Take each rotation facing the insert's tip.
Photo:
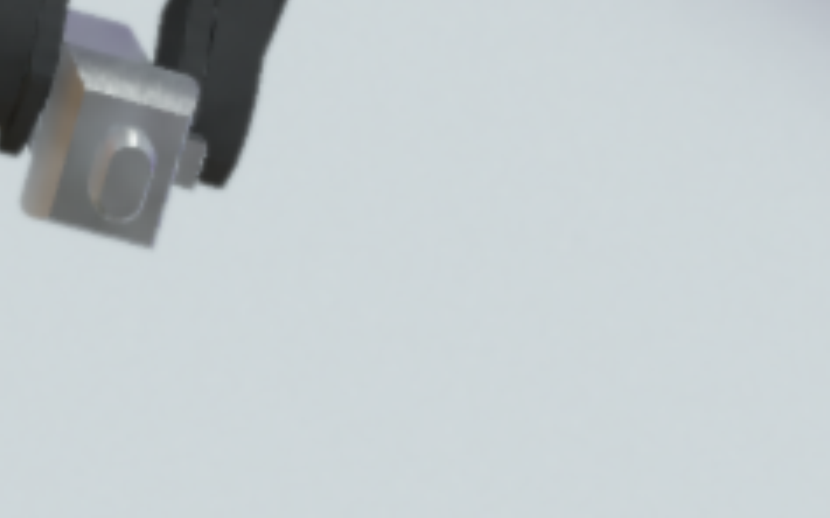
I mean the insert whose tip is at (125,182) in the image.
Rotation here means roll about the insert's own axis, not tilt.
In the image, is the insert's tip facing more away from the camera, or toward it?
Toward
